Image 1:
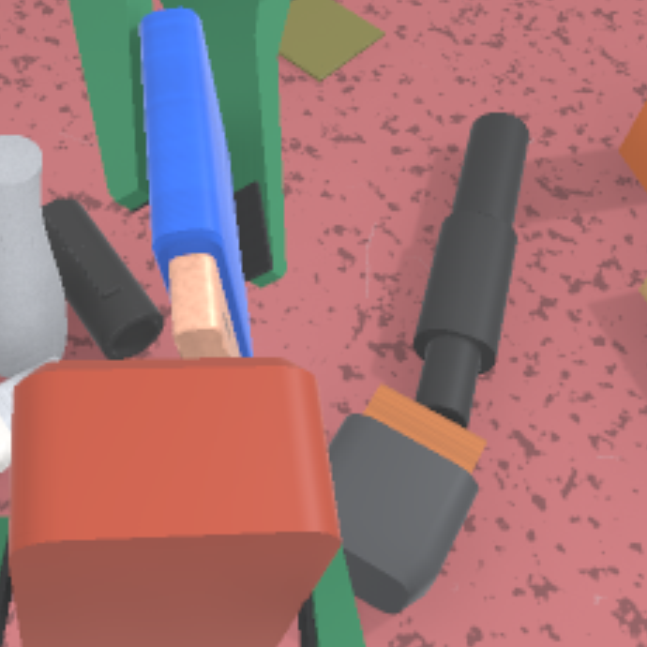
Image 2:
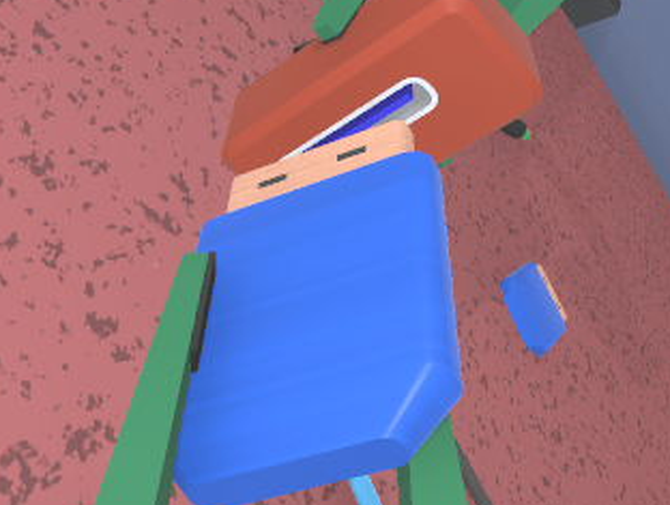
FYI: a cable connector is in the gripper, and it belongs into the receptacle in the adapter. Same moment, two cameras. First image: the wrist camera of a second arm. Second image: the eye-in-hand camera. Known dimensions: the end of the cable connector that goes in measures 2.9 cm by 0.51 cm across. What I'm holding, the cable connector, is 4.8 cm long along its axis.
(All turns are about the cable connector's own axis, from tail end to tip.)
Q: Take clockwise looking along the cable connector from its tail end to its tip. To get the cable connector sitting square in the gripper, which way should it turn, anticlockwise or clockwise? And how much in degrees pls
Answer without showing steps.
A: clockwise, 30°
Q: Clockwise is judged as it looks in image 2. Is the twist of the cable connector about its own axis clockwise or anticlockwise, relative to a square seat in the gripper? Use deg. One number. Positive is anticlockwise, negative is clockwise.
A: 30
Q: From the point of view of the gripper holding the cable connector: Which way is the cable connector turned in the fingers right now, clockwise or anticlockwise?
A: anticlockwise
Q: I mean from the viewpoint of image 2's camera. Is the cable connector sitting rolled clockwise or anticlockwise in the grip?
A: anticlockwise
